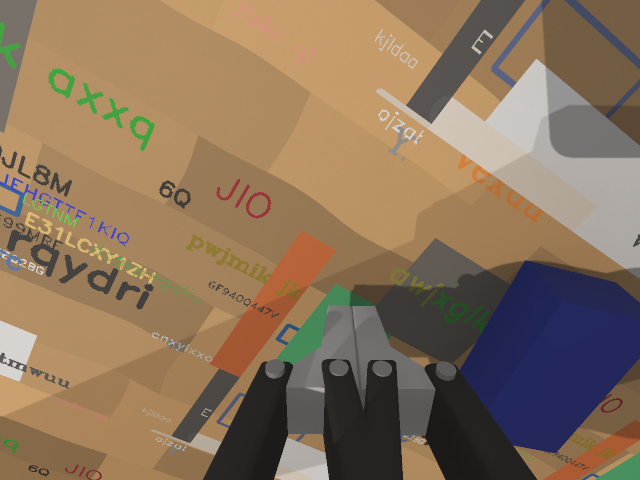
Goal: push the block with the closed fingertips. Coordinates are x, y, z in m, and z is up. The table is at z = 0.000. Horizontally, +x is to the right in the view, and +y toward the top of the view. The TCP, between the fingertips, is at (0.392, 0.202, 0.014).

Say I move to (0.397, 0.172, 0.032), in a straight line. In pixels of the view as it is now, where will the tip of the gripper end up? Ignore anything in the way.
(368, 442)

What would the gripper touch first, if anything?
Nothing
